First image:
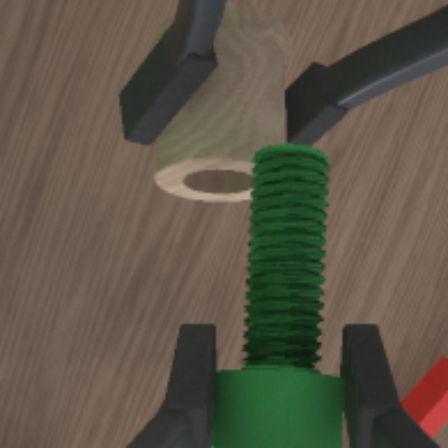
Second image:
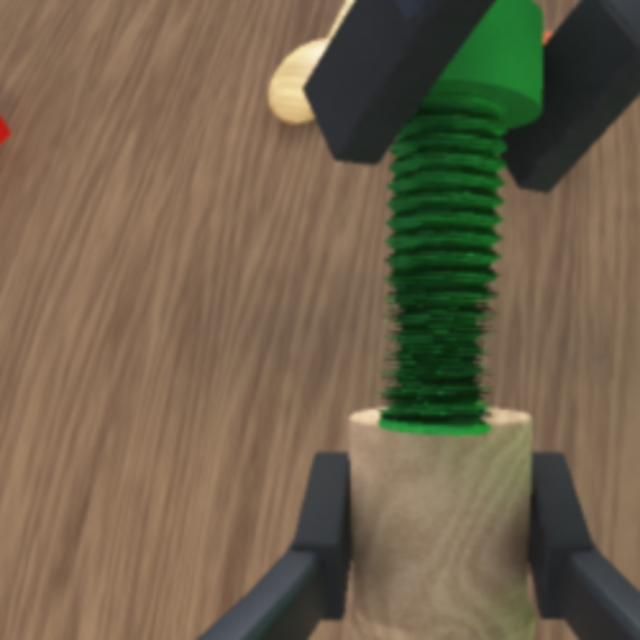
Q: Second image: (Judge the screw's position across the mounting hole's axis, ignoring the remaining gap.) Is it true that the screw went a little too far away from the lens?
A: No

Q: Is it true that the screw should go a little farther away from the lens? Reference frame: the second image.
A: Yes

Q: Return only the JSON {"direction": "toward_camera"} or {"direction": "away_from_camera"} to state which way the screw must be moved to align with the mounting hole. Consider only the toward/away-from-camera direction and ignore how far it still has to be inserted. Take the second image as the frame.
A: {"direction": "away_from_camera"}

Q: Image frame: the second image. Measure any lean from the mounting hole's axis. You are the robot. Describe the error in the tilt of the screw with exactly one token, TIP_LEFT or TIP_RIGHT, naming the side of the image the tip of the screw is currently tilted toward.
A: TIP_LEFT

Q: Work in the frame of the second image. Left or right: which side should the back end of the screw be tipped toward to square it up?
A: Left

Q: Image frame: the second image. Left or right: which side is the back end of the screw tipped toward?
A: Right

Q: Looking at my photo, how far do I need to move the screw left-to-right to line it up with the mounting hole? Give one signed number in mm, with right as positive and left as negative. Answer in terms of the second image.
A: +1.0 mm
